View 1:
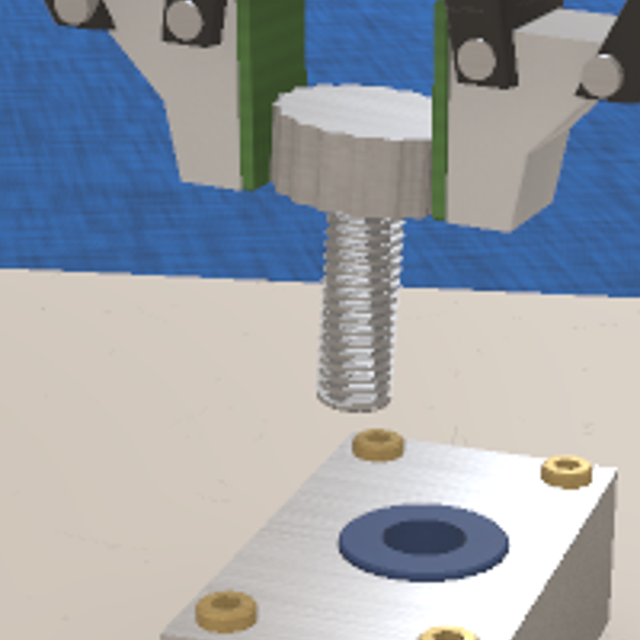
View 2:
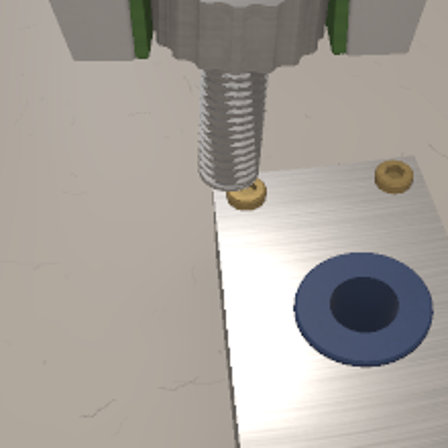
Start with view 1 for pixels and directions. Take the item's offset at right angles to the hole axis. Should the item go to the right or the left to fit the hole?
It should go to the right.

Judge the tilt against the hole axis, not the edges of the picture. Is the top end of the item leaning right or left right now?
Right

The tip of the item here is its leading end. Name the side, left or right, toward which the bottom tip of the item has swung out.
left

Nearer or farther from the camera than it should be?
farther

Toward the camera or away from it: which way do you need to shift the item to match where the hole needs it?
Toward

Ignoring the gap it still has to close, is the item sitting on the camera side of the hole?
No
